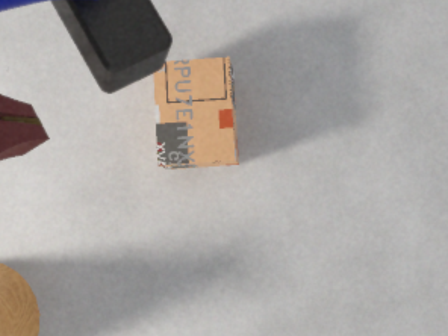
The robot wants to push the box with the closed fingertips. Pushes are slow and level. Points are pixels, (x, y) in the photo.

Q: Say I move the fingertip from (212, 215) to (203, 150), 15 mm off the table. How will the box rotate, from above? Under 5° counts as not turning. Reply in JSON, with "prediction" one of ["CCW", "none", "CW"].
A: {"prediction": "none"}

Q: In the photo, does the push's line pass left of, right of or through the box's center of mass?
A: Through it
